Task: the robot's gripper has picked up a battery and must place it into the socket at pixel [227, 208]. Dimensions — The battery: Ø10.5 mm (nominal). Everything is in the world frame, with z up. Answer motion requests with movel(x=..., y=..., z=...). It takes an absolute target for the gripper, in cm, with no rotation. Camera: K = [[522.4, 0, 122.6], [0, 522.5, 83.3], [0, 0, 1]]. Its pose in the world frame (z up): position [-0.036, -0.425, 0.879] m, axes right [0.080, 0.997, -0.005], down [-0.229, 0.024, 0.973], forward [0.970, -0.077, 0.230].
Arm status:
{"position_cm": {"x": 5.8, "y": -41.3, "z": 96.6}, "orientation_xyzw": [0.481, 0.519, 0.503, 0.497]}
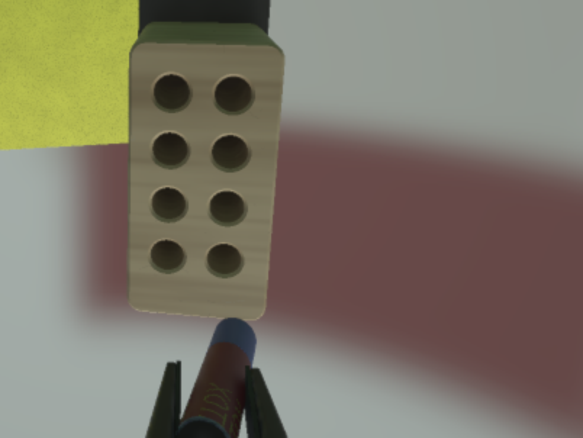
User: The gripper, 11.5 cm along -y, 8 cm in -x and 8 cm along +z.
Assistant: movel(x=-2.2, y=-52.8, z=104.6)
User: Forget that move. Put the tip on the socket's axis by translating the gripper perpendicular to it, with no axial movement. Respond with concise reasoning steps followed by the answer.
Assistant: Now at {"x": 5.8, "y": -41.3, "z": 96.6}
Move by {"x": 0.0, "y": 0.0, "z": -1.7}
x: 5.8 + 0.0 = 5.8
y: -41.3 + 0.0 = -41.3
z: 96.6 - 1.7 = 94.9
Answer: movel(x=5.8, y=-41.3, z=94.9)
